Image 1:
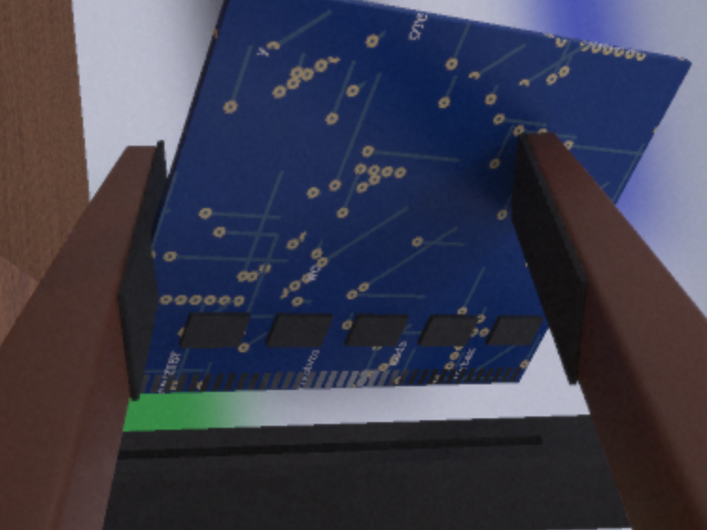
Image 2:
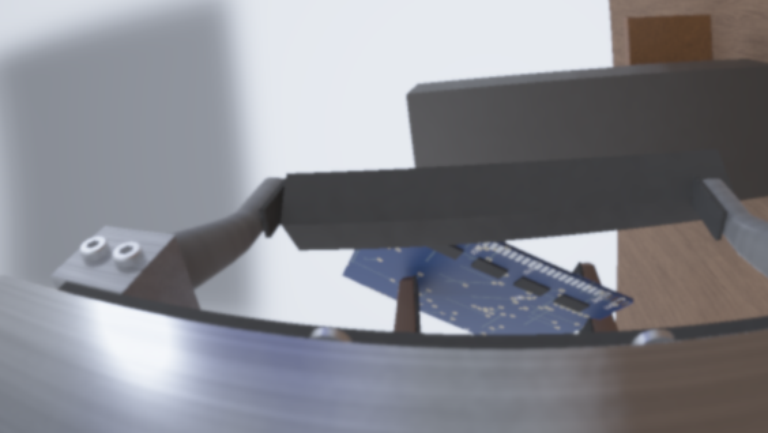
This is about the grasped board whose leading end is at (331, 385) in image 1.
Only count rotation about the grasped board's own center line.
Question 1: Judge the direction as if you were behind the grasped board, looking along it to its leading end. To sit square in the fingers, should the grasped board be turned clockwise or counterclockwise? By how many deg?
Clockwise, 22 deg
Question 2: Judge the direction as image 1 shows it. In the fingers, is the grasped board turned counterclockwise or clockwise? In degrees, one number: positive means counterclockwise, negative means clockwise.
22
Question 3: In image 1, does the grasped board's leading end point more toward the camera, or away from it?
Away
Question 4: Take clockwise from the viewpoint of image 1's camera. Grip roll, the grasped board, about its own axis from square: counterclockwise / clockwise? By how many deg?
Counterclockwise, 22 deg
